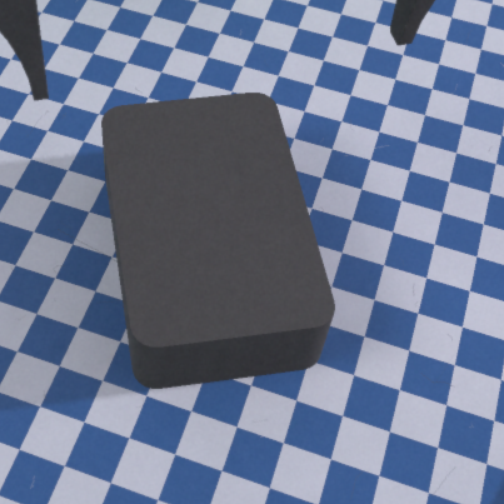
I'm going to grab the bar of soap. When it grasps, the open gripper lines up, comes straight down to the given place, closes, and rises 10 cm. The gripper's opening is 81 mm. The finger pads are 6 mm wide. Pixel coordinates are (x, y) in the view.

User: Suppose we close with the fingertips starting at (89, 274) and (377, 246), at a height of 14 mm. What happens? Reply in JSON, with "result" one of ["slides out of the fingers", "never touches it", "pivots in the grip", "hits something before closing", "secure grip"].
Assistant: {"result": "secure grip"}
